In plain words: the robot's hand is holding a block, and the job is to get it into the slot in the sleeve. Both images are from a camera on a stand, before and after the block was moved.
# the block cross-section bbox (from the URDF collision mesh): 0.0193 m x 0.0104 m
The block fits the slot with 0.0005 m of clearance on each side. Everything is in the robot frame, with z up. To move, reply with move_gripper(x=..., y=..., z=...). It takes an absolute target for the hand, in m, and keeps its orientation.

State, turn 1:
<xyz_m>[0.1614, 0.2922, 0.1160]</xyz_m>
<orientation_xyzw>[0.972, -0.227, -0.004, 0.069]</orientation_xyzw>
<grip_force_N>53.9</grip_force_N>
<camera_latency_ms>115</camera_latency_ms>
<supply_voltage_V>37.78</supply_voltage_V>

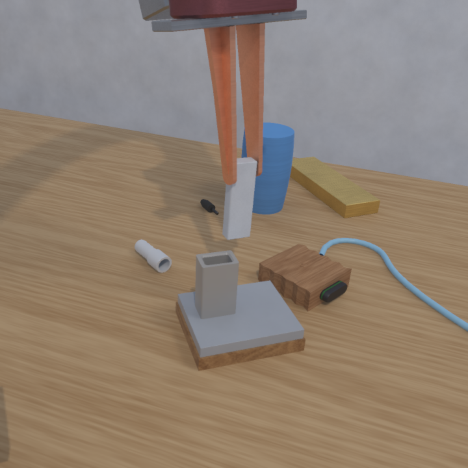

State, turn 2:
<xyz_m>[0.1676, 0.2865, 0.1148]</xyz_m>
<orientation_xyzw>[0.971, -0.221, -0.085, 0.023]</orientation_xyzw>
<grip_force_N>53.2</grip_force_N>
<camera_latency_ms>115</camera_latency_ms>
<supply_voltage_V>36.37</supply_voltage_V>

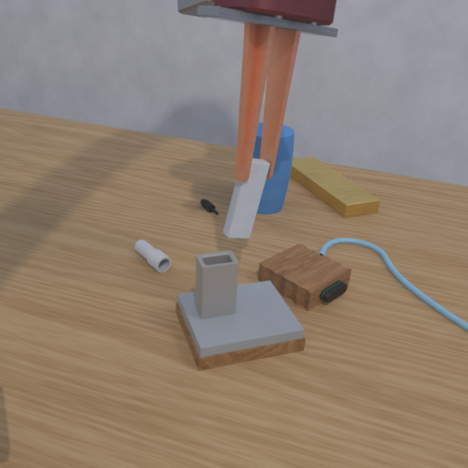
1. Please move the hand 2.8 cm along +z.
move_gripper(x=0.1676, y=0.2865, z=0.1428)
